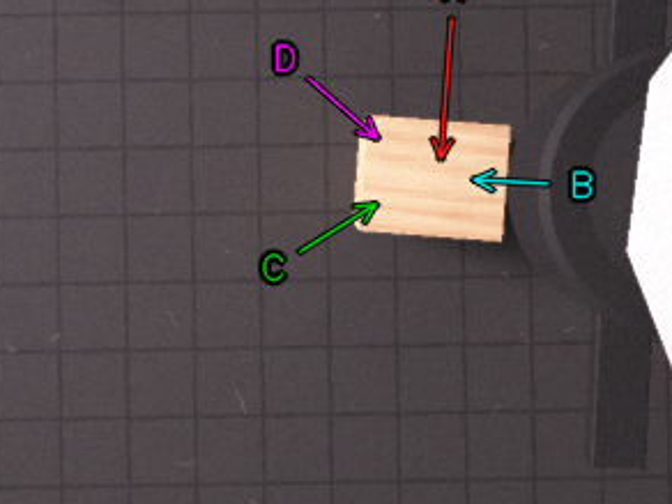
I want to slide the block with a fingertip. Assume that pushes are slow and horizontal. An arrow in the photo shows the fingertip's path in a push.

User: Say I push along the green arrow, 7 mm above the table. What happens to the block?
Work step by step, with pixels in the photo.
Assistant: The push goes from (299, 251) to (375, 204).
In the photo, it goes mostly right.
The center of mass is at (425, 177). Projected to the push's height, it's at (420, 177).
The push's line passes through the center of mass.
Pushing right, through the center of mass, slides it with almost no turn.
Answer: It slides along with almost no turn.
